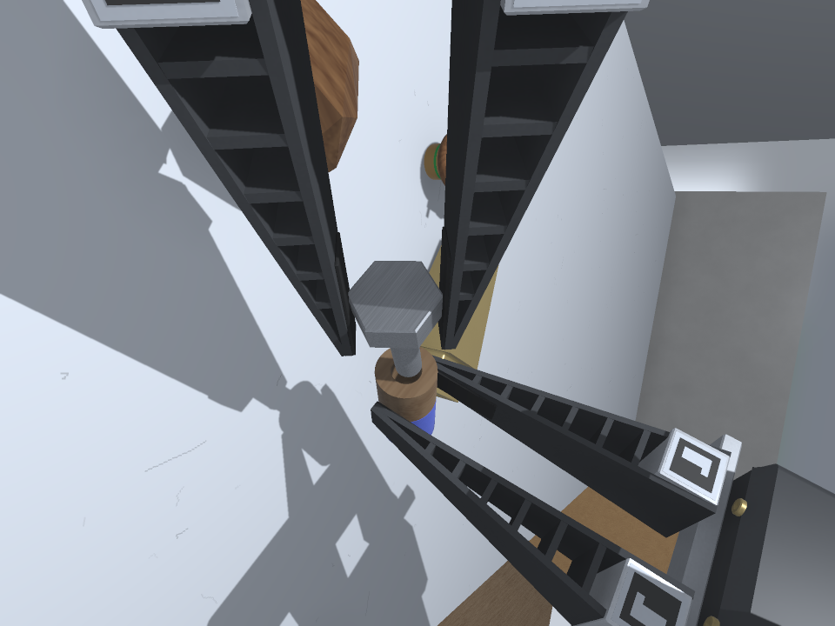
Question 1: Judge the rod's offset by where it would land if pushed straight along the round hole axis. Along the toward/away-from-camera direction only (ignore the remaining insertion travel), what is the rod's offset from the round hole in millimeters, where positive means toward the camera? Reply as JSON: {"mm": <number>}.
{"mm": 1.2}
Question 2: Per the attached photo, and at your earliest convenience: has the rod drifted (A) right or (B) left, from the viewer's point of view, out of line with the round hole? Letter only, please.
A
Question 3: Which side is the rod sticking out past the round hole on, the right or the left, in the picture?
right
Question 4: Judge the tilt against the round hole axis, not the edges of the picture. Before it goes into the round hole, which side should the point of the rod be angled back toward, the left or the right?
It should be angled back toward the left.
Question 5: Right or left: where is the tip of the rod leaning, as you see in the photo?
right
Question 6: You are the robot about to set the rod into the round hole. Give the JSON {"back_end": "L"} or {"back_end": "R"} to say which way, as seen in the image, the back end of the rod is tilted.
{"back_end": "L"}
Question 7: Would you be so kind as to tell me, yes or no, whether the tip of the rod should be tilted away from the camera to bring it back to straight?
No
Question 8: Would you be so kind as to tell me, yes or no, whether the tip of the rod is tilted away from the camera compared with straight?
Yes
